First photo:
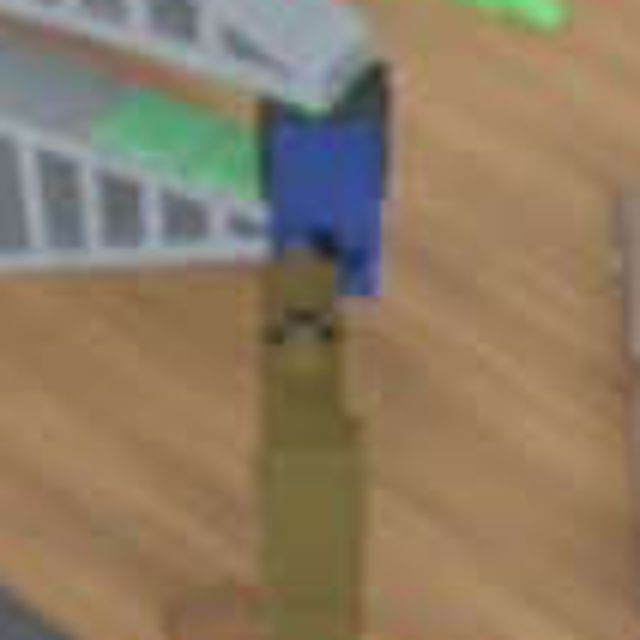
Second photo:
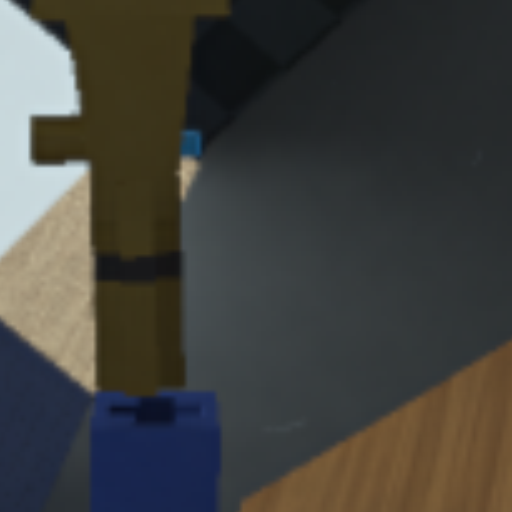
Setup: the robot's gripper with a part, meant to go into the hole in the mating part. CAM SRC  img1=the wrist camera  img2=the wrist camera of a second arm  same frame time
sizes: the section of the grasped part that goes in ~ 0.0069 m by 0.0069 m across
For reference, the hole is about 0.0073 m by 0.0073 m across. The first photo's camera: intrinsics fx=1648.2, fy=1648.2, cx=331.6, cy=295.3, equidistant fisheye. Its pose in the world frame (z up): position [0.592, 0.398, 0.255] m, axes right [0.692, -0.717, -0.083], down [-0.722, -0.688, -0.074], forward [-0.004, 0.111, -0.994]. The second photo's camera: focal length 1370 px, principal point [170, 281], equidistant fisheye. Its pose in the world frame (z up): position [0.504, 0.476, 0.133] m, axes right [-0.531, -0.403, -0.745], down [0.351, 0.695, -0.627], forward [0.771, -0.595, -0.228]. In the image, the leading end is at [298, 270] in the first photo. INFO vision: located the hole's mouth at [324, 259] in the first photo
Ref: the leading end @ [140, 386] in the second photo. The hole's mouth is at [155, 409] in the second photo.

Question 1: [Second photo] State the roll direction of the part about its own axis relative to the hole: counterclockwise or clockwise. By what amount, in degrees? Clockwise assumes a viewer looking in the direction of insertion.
Counterclockwise, 2 deg

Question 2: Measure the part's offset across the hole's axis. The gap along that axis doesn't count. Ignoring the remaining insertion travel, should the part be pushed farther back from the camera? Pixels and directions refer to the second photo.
Yes.

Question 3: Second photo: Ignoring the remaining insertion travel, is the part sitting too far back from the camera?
No.

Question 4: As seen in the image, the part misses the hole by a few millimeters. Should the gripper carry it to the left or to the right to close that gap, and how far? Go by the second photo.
To the right, 1.1 mm

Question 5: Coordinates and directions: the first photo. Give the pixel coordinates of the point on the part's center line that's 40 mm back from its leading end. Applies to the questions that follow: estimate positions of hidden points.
[314, 628]

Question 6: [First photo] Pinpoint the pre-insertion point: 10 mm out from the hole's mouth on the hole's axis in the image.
[325, 336]

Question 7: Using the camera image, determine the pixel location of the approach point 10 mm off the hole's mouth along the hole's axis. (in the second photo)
[155, 289]

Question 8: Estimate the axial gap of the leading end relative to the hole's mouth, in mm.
2.6 mm

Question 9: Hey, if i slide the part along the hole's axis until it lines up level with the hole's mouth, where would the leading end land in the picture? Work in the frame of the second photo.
[141, 418]

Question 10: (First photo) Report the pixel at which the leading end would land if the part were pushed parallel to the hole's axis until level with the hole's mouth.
[298, 250]

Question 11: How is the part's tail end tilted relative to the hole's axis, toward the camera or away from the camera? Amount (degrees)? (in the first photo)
Toward, 1 deg

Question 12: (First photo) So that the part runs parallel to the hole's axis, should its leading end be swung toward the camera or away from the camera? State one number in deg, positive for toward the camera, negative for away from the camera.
1
